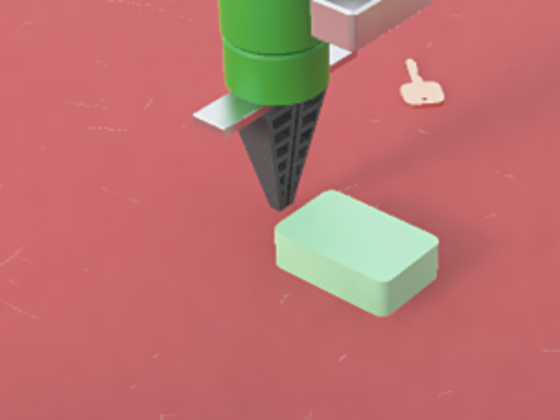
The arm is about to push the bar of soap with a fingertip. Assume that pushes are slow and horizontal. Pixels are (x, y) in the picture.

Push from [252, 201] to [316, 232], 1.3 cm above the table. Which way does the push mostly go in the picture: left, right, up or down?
right

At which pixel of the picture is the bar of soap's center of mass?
[356, 251]

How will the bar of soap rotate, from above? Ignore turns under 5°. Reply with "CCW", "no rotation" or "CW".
no rotation
